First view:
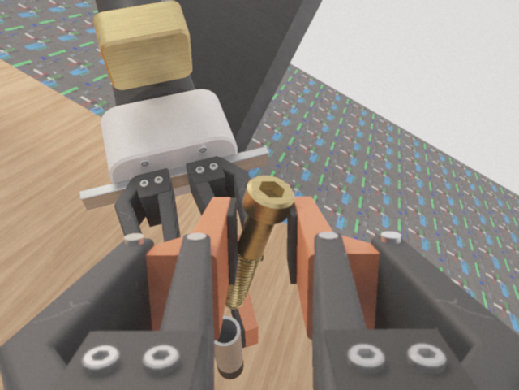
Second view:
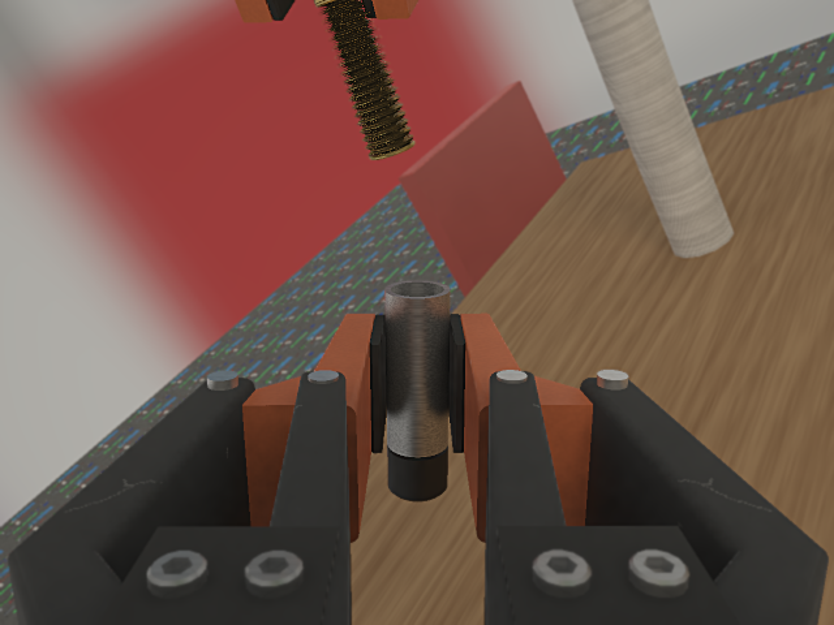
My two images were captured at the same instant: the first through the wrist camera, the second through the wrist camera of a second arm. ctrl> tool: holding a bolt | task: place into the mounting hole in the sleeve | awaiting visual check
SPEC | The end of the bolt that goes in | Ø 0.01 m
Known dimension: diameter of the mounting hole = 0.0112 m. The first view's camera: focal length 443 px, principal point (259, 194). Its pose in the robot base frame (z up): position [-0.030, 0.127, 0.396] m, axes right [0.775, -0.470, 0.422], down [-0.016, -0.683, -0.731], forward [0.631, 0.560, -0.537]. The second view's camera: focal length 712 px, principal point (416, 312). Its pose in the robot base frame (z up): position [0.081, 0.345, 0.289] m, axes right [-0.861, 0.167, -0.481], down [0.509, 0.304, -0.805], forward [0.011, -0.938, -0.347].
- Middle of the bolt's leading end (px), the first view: (231, 299)
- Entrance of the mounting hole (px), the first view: (224, 330)
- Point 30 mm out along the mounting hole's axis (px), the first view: (219, 300)
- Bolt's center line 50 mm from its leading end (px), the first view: (265, 207)
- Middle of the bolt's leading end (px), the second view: (392, 151)
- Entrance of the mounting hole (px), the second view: (417, 289)
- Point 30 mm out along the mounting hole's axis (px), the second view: (417, 142)
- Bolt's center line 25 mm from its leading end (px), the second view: (349, 22)
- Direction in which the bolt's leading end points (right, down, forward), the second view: [0.31, 0.87, 0.38]
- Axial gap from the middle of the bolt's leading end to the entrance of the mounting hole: 28.3 mm
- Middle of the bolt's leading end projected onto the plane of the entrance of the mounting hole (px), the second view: (394, 288)
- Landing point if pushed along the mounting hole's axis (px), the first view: (235, 327)

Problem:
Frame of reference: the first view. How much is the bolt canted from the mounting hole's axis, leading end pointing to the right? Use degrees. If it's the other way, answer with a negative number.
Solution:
-17.1

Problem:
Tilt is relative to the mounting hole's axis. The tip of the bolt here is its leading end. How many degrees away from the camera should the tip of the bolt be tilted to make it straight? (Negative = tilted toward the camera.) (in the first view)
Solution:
7.9°

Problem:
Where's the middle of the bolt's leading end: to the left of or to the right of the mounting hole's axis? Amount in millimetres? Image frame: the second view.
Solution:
Left, 4.8 mm

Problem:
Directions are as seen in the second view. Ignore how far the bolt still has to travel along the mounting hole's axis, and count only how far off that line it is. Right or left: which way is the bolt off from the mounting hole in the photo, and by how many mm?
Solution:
Left, 4.8 mm
